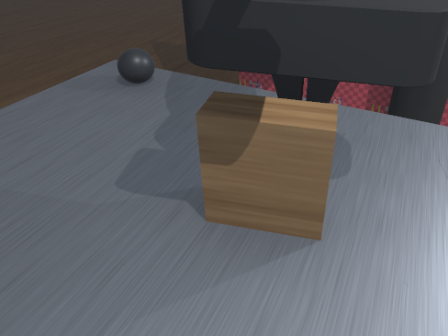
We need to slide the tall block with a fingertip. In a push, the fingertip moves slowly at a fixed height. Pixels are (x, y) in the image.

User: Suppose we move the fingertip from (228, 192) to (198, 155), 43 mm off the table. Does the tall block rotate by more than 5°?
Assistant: Yes.
